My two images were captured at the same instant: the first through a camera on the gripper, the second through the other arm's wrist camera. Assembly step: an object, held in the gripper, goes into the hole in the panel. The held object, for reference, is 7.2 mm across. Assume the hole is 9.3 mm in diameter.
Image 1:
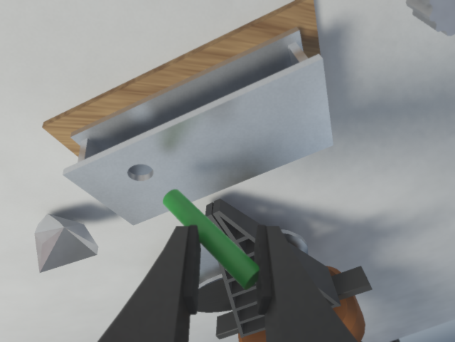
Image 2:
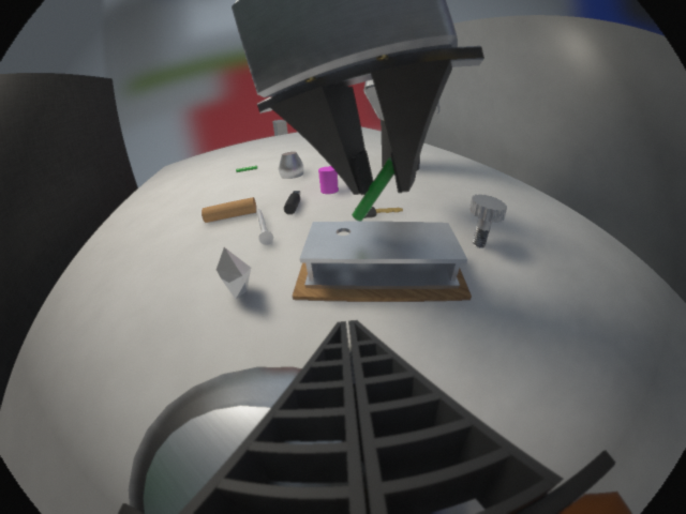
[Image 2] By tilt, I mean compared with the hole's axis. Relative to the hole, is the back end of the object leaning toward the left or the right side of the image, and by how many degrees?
Toward the right side, 29 degrees
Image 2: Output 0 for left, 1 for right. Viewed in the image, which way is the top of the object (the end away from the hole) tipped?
1
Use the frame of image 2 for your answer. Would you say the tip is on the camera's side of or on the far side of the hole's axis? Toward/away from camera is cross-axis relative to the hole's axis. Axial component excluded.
Camera's side
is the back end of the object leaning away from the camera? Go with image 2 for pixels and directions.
no
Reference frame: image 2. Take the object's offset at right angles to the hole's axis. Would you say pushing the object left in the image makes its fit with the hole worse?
No
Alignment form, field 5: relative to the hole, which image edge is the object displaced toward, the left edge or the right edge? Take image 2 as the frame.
Right edge
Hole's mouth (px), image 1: (140, 172)
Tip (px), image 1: (171, 197)
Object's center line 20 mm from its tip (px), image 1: (207, 233)
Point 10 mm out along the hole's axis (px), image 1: (141, 194)
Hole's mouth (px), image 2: (343, 231)
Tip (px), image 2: (357, 217)
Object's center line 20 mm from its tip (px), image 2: (374, 190)
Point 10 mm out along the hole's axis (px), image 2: (342, 217)
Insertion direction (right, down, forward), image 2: [0.06, 0.80, 0.60]
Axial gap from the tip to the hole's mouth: 12.7 mm
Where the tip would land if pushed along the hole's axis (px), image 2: (357, 235)
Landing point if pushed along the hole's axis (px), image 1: (168, 170)
